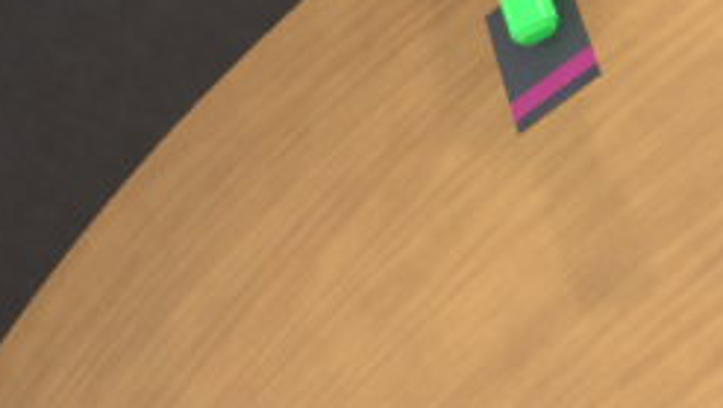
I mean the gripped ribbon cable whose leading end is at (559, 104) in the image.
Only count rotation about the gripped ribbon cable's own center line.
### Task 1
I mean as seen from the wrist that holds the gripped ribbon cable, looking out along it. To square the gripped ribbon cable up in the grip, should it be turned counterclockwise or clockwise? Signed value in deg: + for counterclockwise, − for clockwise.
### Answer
17
